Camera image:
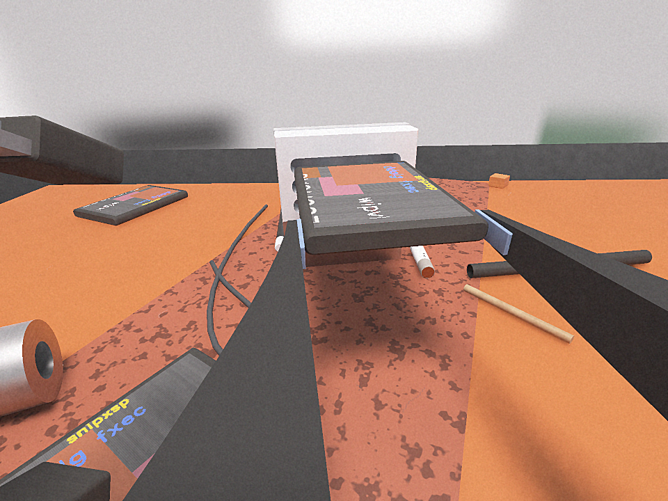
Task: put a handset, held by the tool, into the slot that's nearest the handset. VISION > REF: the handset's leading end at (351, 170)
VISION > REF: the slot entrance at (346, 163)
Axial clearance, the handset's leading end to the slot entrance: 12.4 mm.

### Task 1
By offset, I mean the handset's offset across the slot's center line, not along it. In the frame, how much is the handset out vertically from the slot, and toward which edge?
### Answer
1 mm, toward the bottom edge

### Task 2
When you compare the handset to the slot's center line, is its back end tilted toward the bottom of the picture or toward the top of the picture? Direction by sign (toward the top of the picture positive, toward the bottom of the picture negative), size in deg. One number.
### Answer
0.0

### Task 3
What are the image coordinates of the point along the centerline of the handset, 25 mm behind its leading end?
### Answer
(359, 182)

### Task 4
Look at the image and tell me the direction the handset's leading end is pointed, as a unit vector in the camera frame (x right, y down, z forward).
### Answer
[-0.13, -0.45, 0.88]

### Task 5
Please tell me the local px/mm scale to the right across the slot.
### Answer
1.5

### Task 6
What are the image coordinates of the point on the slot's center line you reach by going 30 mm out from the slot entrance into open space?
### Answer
(355, 176)

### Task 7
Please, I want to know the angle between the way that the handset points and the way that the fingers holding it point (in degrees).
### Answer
0.0°

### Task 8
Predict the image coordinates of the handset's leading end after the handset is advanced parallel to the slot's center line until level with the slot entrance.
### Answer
(348, 165)
